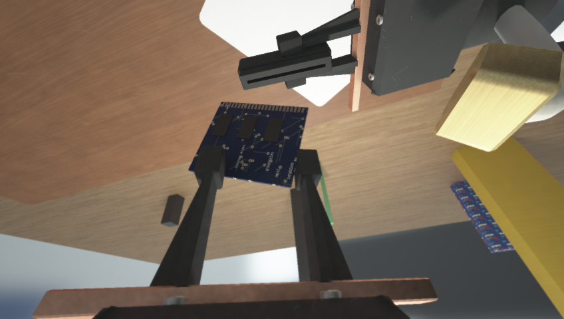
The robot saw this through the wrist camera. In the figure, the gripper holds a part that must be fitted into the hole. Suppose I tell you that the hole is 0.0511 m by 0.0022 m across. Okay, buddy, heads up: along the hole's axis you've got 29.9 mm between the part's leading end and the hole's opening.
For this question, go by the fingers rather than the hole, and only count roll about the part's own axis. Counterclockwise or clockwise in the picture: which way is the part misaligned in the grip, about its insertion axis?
counterclockwise

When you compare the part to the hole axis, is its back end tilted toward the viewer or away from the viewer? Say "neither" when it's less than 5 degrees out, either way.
Away

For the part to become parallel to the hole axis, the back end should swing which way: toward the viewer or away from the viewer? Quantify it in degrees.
13.9 degrees toward

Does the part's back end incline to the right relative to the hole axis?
No

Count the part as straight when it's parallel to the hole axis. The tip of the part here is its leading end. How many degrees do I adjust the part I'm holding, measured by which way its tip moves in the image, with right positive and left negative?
-17.3°

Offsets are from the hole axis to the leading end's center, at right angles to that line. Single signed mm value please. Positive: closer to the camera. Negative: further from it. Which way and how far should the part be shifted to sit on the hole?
2.4

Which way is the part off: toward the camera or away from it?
Away from the camera, 2.4 mm.

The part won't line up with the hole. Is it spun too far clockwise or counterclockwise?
It's spun 3.4° too far clockwise.

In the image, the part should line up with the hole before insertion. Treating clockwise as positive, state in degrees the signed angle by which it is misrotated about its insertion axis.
+3.4°
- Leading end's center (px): [263, 105]
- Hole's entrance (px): [285, 73]
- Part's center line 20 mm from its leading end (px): [252, 134]
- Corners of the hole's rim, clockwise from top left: [246, 80], [325, 63], [325, 66], [247, 83]
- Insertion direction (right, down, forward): [-0.06, -0.74, 0.67]
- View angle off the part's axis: 50.5 degrees
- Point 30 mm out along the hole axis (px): [289, 99]
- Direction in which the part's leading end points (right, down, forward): [0.23, -0.86, 0.45]
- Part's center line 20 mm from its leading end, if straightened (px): [263, 128]
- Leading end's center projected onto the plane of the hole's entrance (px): [262, 79]
